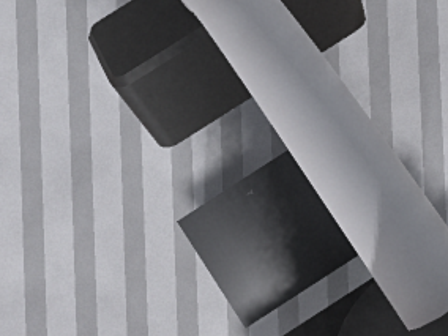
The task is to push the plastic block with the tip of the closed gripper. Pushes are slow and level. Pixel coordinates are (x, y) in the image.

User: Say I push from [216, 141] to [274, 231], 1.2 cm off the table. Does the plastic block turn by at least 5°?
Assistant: No
